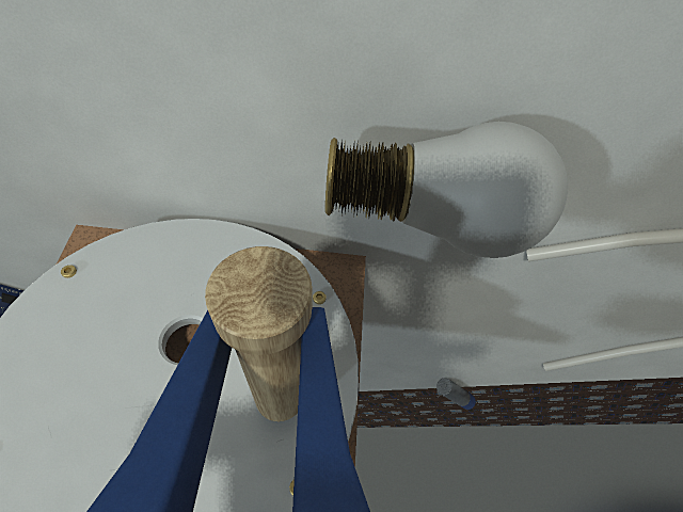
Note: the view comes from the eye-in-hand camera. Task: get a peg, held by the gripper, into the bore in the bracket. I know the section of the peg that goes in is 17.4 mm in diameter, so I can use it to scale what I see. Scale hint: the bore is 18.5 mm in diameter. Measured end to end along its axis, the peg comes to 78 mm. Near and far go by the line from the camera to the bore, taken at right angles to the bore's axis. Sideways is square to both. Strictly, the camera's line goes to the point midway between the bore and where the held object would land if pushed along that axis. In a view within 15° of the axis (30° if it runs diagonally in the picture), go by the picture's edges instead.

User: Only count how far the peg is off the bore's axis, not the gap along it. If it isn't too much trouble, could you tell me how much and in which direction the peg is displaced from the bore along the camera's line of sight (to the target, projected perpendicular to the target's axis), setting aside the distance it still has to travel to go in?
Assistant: 36.7 mm toward the camera
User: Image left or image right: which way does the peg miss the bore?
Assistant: Image right
